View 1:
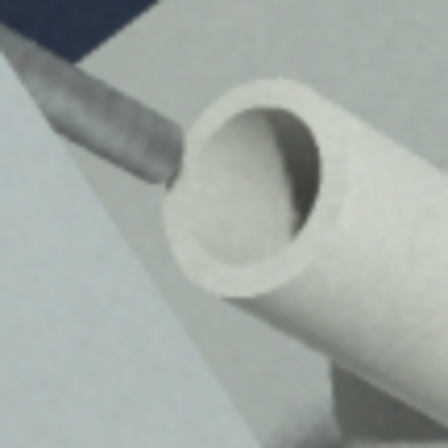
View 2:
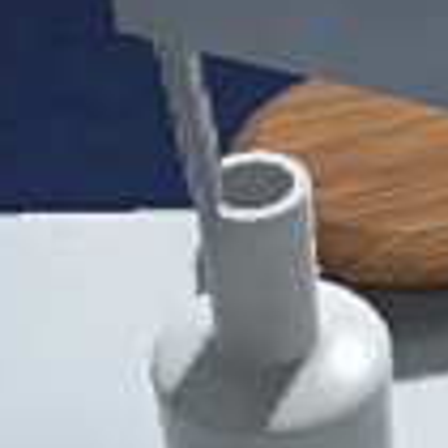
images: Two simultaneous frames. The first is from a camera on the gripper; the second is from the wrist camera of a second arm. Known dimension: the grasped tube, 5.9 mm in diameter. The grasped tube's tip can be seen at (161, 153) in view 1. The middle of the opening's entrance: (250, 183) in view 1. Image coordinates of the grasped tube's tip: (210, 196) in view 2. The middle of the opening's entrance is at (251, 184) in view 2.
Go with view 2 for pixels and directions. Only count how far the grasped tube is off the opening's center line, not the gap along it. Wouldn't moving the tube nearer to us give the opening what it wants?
No

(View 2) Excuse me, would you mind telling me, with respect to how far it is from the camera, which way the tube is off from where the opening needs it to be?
Too near the camera

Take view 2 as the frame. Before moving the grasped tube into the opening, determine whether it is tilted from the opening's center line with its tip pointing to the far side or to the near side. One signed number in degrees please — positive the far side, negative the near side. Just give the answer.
3.7

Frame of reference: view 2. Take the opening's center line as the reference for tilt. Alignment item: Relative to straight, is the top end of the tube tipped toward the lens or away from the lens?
The top end is tipped 3.7° toward the lens.

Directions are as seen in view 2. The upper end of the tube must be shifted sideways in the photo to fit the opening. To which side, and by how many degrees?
Right, 4.0°

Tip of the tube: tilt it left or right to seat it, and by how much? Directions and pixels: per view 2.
Left by 4.0°

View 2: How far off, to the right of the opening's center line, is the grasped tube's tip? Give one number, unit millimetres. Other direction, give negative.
-6.6
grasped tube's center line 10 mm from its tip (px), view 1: (71, 102)
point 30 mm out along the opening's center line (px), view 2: (232, 17)
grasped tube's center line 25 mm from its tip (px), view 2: (179, 63)
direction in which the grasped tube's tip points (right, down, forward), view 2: [0.07, 0.71, 0.70]
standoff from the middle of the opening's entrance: 2.3 mm
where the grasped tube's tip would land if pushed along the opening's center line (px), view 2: (212, 207)
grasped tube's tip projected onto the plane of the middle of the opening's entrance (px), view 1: (180, 164)

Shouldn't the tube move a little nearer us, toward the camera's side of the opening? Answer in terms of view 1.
Yes

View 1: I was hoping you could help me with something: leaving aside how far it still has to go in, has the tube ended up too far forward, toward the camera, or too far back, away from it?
back
